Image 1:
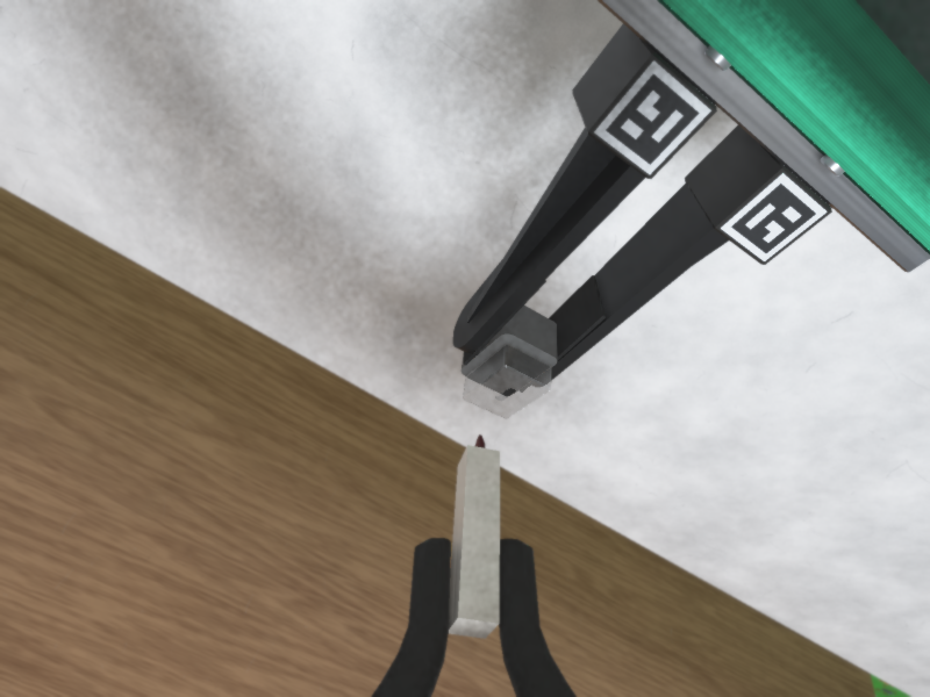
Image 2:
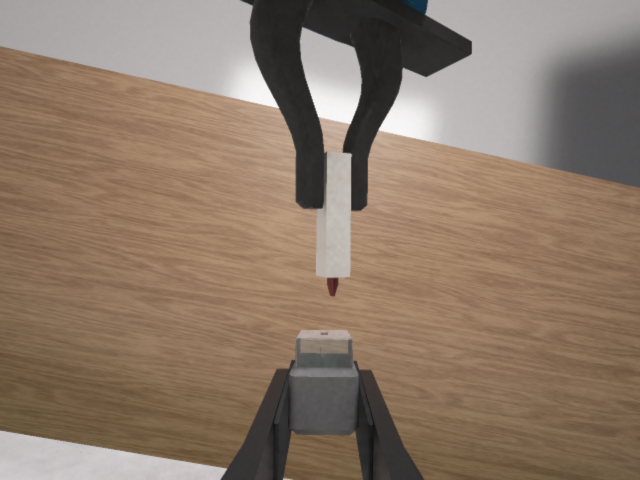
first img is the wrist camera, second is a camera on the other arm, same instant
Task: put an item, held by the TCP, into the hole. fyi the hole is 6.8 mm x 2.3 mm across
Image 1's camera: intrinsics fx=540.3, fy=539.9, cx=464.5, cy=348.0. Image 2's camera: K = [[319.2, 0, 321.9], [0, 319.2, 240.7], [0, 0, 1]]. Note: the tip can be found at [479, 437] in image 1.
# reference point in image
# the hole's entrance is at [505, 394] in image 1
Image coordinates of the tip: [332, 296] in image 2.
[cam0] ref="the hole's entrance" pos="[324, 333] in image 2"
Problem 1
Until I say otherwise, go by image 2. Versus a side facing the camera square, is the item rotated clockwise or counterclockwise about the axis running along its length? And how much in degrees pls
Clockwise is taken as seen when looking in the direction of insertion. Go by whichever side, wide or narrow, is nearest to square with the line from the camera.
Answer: counterclockwise, 20.5°
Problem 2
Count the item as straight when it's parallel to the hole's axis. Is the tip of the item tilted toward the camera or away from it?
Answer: away
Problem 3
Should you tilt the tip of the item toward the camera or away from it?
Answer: toward
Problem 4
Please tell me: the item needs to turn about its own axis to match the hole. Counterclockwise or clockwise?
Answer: clockwise
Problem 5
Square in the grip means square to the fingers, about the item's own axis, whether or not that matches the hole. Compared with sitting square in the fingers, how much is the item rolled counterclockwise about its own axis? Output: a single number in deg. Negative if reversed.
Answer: -14.1
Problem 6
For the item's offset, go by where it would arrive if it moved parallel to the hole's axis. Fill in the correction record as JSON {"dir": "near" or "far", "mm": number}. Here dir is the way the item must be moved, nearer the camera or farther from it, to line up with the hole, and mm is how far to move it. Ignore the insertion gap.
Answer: {"dir": "near", "mm": 7.1}
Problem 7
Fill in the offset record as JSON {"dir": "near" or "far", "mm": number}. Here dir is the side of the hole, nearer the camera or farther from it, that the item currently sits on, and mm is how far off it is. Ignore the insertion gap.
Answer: {"dir": "far", "mm": 7.1}
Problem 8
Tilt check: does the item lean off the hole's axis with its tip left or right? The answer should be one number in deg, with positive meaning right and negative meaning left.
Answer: -0.3
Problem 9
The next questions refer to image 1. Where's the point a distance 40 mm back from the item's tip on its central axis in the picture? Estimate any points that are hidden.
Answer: [473, 597]
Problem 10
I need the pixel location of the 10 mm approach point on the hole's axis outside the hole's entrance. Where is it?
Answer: [503, 427]
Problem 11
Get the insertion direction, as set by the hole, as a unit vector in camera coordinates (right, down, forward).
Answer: [0.11, -0.77, 0.63]
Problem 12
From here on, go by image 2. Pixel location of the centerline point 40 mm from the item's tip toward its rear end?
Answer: [333, 174]
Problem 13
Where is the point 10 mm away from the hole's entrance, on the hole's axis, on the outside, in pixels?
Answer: [324, 299]
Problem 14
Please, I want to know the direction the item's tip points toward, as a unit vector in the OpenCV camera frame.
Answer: [-0.01, 1.00, -0.05]
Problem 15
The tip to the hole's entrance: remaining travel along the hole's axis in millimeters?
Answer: 11.0 mm
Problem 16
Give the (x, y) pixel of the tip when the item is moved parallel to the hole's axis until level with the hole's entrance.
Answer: [332, 331]
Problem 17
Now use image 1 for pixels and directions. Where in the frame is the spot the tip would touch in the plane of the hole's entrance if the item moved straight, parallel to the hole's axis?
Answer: [482, 402]
